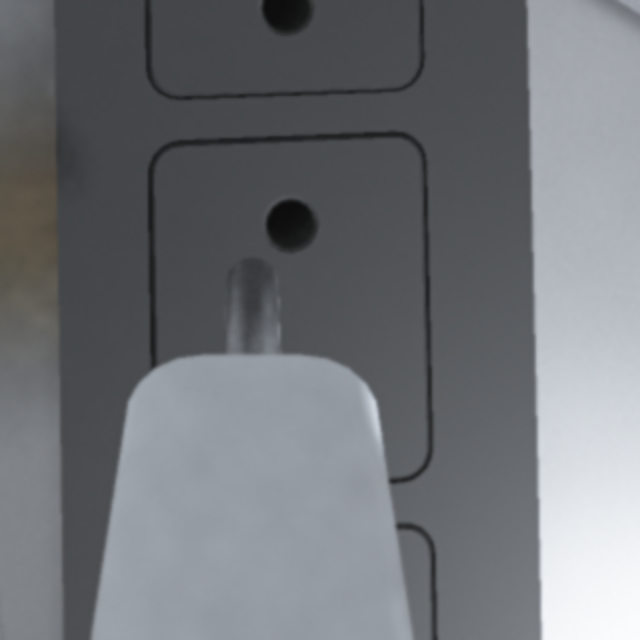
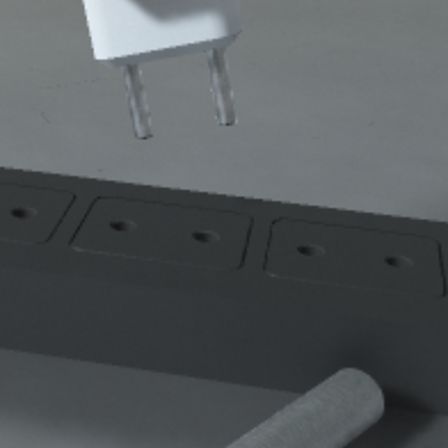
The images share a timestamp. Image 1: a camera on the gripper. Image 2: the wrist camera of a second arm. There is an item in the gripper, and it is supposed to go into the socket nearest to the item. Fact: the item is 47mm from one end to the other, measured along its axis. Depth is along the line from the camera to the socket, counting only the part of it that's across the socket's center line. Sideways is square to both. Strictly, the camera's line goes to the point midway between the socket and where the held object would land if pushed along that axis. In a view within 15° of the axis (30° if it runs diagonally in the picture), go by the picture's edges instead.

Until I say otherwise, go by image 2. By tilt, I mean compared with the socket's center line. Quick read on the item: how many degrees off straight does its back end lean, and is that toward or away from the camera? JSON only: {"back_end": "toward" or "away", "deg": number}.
{"back_end": "away", "deg": 10}

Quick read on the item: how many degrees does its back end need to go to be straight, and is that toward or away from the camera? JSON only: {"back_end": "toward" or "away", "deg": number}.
{"back_end": "toward", "deg": 10}

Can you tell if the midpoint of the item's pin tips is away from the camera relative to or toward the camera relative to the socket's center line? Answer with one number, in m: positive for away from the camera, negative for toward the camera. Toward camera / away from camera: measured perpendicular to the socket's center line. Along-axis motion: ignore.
0.0068

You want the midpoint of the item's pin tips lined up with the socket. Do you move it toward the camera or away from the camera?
Toward
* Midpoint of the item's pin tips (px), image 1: [252, 372]
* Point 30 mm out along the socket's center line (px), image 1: [353, 432]
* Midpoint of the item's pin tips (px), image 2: [185, 131]
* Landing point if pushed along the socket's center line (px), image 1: [225, 297]
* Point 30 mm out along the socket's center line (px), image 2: [173, 102]

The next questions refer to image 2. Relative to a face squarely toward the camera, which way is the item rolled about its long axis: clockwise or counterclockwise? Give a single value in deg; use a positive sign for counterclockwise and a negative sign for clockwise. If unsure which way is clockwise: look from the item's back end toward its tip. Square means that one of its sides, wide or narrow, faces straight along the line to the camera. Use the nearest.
-11
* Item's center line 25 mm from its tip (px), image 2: [164, 16]
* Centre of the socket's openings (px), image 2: [164, 230]
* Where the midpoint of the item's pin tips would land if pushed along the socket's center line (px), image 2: [178, 219]
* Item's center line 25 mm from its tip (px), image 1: [252, 613]

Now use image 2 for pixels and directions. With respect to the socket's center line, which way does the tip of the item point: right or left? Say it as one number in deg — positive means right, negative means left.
15

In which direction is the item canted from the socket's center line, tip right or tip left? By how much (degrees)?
Right, 15 deg
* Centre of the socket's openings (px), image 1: [292, 313]

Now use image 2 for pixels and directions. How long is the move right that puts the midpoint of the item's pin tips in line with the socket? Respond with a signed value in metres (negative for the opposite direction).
-0.0030

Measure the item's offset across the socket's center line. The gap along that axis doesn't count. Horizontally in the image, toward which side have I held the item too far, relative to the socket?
The right.
